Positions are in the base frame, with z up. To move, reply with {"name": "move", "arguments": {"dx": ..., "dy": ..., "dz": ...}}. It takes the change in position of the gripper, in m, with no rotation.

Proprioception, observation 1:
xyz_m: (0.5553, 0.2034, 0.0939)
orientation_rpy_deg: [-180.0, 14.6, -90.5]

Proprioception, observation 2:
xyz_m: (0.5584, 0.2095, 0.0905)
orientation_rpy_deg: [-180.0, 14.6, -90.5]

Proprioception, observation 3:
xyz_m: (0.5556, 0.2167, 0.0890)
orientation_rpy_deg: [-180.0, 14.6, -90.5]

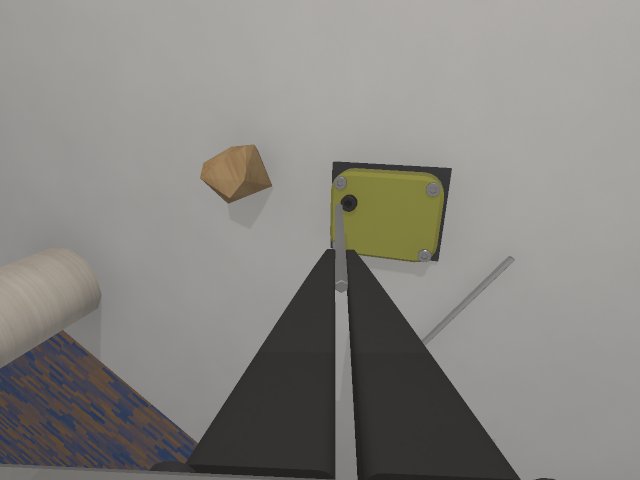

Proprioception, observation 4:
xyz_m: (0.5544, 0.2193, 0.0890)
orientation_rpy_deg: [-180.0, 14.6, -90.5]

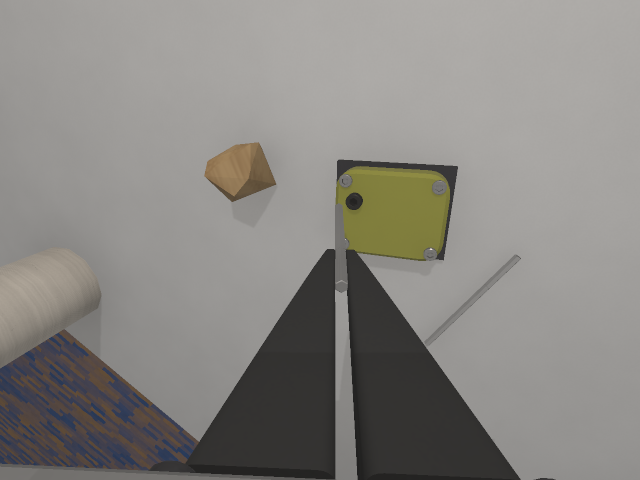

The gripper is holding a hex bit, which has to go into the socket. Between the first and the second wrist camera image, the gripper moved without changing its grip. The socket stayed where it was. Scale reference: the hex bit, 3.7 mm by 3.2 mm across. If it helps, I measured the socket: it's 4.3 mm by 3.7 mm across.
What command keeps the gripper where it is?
{"name": "move", "arguments": {"dx": 0.0000, "dy": 0.0000, "dz": 0.0000}}

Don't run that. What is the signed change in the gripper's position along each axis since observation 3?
(-0.0012, 0.0026, 0.0000)
